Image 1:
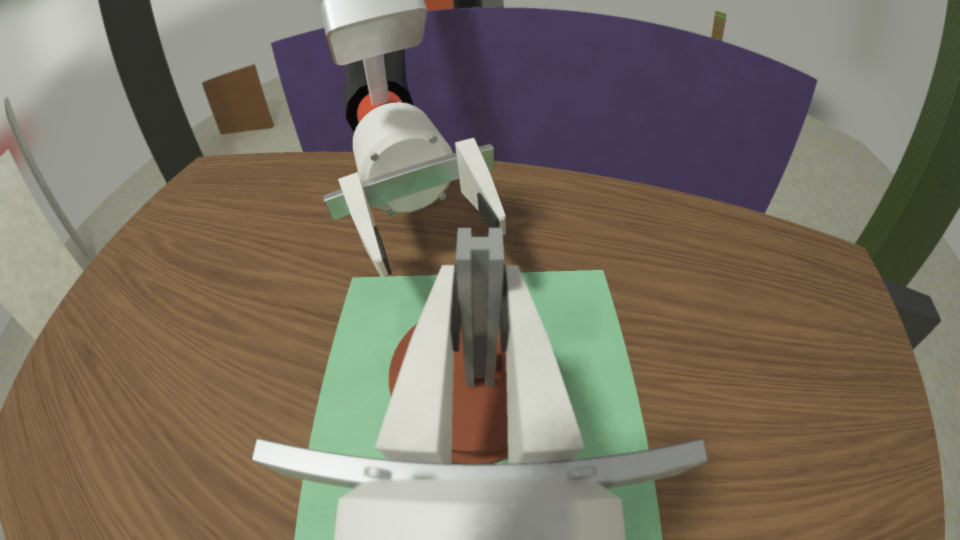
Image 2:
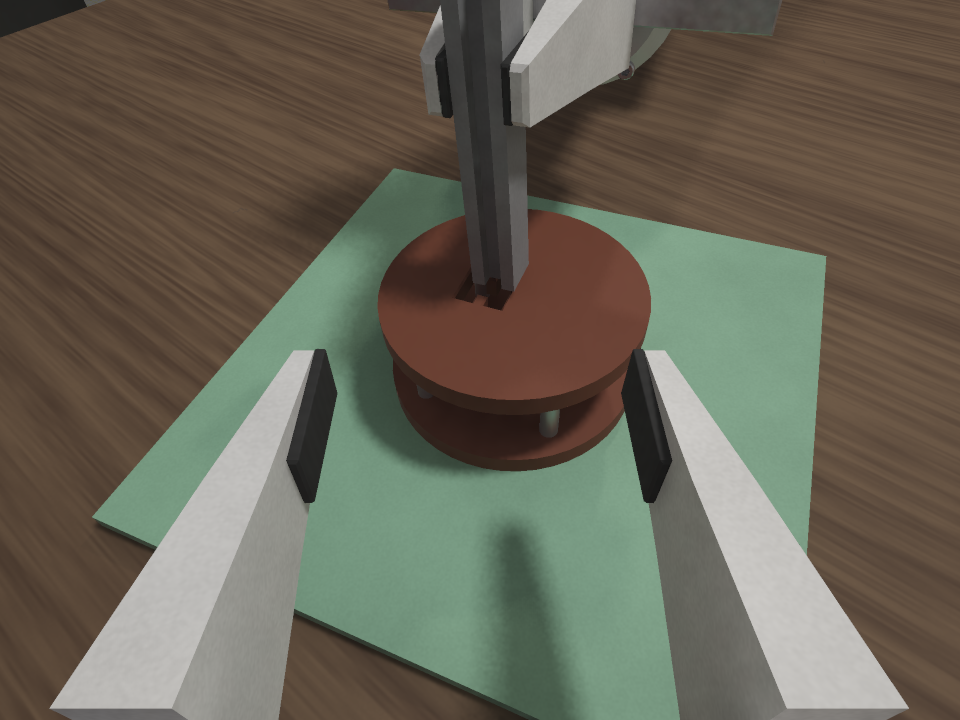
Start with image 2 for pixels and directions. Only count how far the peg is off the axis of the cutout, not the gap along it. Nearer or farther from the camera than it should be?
farther

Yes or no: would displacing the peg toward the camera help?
Yes

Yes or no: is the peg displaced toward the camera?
No

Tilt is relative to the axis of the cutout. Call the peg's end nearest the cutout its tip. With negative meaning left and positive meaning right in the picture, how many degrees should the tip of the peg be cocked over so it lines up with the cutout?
-2°

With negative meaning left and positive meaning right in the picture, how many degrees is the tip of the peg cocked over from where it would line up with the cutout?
2°

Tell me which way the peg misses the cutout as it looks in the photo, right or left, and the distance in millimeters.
Right, 3.9 millimeters

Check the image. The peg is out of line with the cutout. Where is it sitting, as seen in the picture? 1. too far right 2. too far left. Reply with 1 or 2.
1

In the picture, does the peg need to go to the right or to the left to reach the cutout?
It needs to go to the left.
